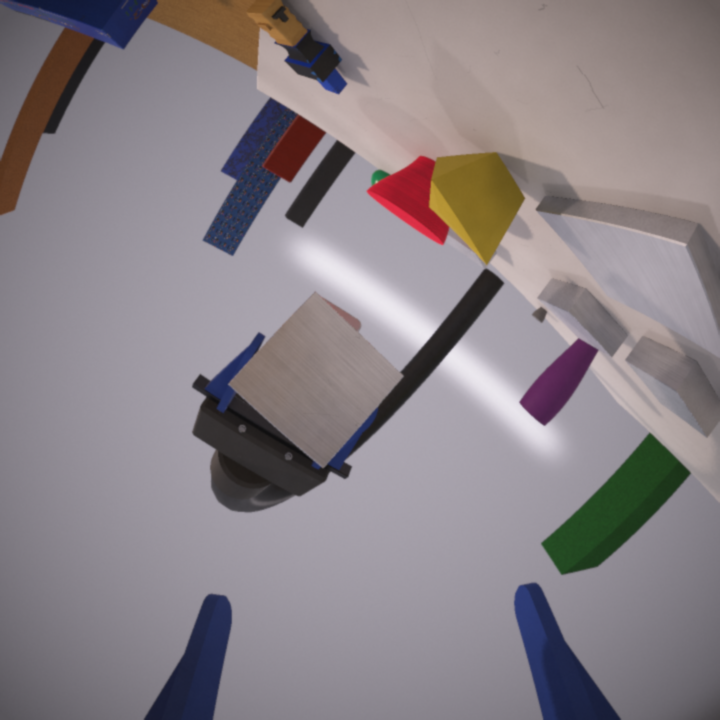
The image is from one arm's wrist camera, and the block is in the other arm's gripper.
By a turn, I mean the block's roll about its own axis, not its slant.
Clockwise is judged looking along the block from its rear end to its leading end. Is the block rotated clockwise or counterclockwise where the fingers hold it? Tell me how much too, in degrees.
10° counterclockwise
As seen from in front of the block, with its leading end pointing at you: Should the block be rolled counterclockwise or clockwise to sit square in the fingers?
counterclockwise
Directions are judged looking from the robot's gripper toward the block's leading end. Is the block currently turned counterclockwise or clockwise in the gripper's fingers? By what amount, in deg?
10° counterclockwise
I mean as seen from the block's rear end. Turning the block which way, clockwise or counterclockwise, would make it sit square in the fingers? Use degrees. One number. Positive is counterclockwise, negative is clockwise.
-10
